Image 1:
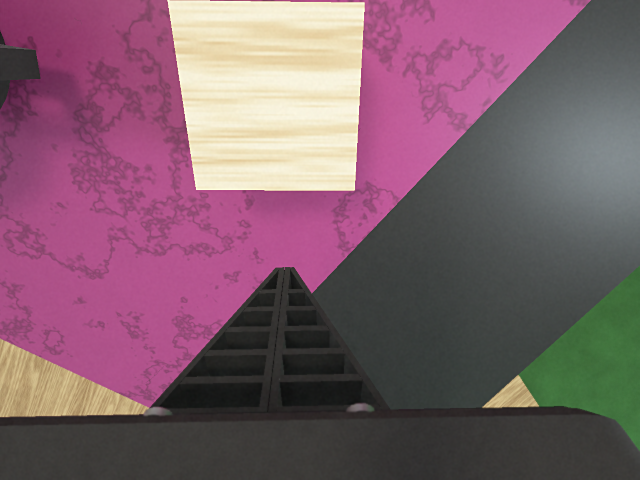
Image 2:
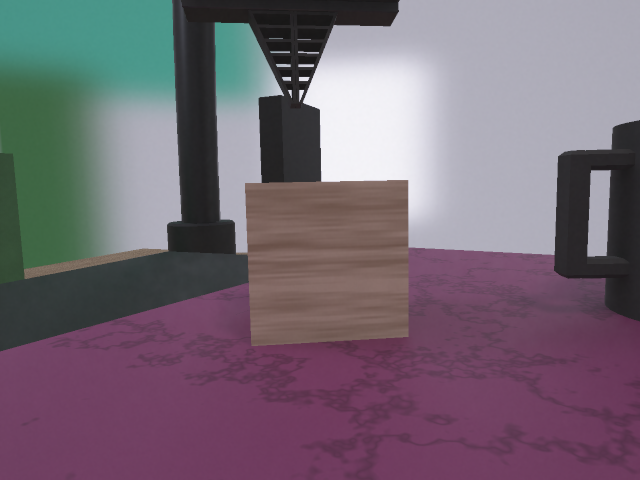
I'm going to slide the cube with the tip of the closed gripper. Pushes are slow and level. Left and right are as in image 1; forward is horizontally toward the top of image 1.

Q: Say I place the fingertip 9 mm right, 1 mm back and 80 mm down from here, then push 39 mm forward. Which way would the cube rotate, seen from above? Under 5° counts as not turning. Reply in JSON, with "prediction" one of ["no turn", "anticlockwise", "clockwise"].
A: {"prediction": "anticlockwise"}
